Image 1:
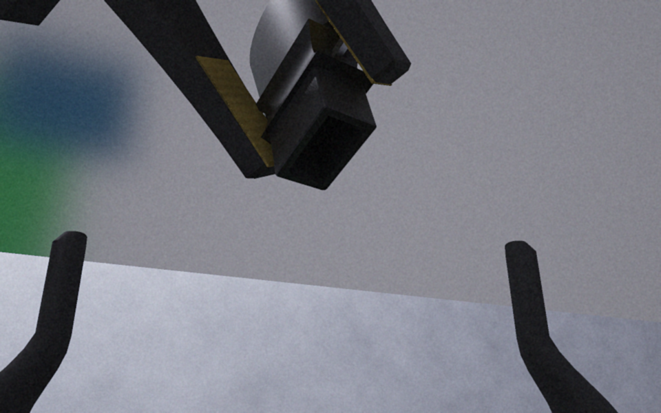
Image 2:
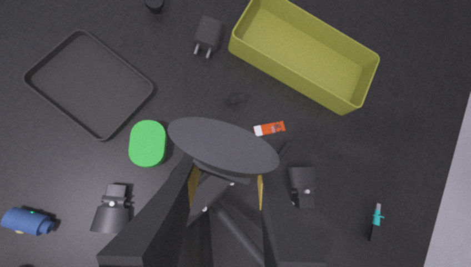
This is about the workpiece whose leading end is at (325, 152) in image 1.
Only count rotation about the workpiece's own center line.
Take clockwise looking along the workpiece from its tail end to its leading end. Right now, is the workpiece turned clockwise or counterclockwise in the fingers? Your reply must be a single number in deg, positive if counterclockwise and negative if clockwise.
-17.6

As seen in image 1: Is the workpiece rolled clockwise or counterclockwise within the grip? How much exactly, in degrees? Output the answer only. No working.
17.6° counterclockwise

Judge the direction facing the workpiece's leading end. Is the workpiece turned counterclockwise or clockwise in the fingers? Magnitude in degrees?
17.6° counterclockwise
